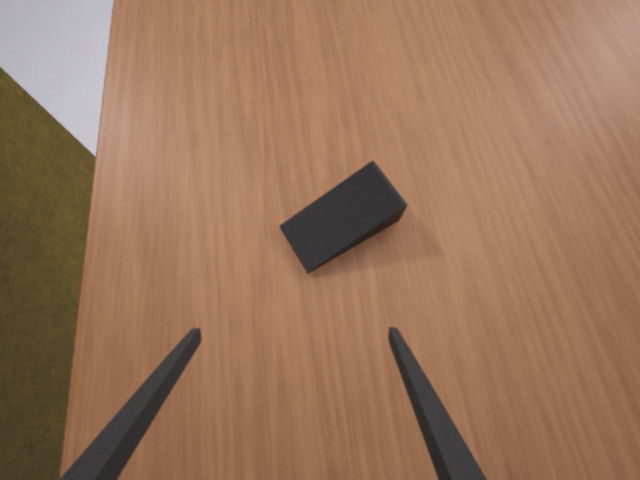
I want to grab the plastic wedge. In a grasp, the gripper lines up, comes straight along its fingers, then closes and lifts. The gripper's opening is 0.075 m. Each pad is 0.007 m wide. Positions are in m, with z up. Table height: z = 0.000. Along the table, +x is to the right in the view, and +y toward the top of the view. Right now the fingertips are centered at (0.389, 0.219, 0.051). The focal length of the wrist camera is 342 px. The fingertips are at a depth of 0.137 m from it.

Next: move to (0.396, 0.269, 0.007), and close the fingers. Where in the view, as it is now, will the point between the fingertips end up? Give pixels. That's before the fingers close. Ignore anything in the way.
(315, 251)

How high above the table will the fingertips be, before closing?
0.007 m

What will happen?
A finger catches its edge, and pushes it aside.
